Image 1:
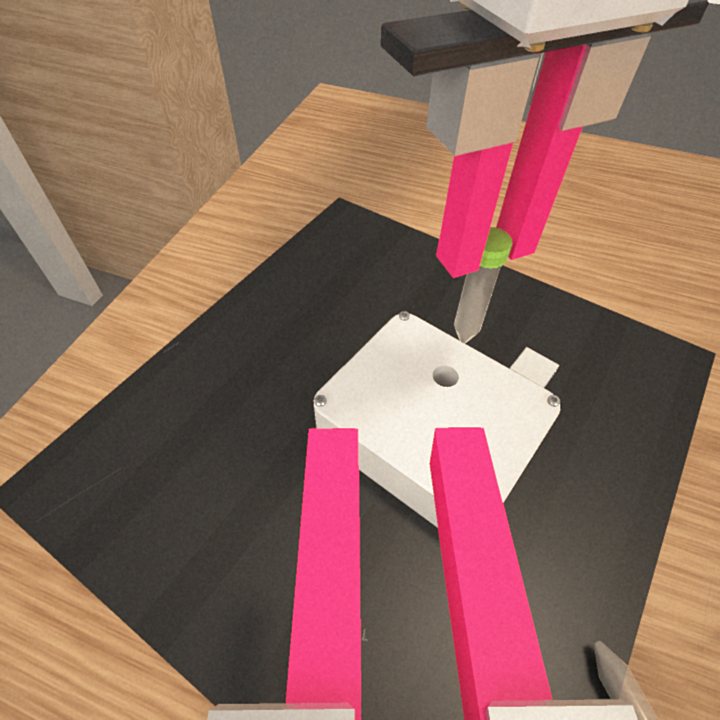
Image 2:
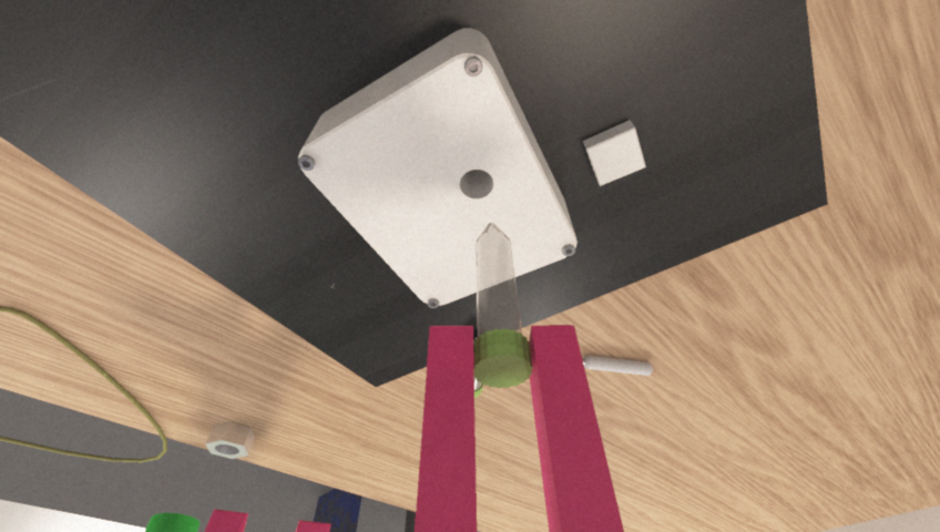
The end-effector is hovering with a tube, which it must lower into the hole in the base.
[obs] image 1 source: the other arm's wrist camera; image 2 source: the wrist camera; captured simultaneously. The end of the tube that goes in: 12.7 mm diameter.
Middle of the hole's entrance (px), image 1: (445, 376)
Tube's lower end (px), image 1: (463, 340)
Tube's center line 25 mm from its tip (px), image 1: (473, 306)
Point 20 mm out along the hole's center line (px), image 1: (451, 353)
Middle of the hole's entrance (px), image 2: (476, 184)
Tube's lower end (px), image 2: (491, 225)
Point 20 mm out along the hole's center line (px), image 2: (477, 212)
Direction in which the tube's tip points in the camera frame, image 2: [-0.01, -0.68, 0.74]
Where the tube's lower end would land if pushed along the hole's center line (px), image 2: (488, 185)
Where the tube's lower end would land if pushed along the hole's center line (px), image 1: (453, 373)

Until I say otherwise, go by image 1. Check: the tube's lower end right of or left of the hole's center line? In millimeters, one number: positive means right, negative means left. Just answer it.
+3.9

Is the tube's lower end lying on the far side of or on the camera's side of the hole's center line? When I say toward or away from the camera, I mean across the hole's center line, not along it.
Far side

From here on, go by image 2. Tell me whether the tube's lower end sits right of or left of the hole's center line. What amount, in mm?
4.9 mm right

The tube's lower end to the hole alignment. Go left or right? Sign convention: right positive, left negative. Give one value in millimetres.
-4.9
